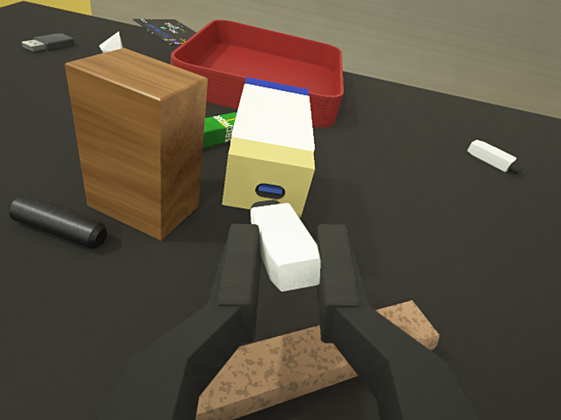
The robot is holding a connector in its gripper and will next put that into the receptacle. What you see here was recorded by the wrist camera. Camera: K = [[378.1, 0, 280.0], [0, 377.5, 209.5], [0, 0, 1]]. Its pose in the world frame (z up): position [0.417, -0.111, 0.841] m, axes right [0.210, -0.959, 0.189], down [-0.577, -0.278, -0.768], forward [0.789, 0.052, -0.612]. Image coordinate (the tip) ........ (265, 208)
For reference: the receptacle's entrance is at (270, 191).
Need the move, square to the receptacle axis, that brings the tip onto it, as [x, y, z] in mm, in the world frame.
[0.2, -1.3, -0.2]
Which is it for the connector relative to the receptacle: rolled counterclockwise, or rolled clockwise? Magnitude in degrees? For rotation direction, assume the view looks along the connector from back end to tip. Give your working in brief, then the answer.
Across its tip, its midline runs from (250, 210) to (280, 206)
Matched to the receptacle, that would run from (250, 207) to (280, 209)
So it's rolled about 11° counterclockwise
Final answer: 11° counterclockwise
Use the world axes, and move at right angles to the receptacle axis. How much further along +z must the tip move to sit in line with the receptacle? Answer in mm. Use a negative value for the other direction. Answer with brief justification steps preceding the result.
Move right ≈ 1.2 mm, along [0.19, -0.97, 0.11]
Move farther from the camera ≈ 0.3 mm, along [0.02, -0.11, -0.99]
z: 1.2 × 0.11 + 0.3 × -0.99 = -0.2 mm
Final answer: -0.2
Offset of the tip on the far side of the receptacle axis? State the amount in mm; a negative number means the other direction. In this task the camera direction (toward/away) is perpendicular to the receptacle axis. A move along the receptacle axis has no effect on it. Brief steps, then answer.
Tip at (265, 208), receptacle at (270, 191)
Gap along the axis ≈ 11.2 mm
Pushed straight in, it lands at (267, 190)
Its miss has a component of 0.7 px closer to the camera
Scale that way ≈ 2.1 px/mm
Offset = 0.7 / 2.1 = 0.3 mm
Final answer: -0.3
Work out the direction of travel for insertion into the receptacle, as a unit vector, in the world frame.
[0.98, 0.20, 0.00]
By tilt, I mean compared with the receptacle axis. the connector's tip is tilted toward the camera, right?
no
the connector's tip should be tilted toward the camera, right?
yes
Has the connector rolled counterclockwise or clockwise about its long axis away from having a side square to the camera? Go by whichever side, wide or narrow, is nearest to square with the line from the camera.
Clockwise
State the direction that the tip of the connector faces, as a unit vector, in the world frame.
[0.88, 0.39, -0.27]
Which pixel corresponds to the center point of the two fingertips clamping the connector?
(288, 243)
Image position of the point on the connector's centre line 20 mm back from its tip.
(278, 233)
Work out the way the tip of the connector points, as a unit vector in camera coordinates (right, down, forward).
[-0.24, -0.41, 0.88]
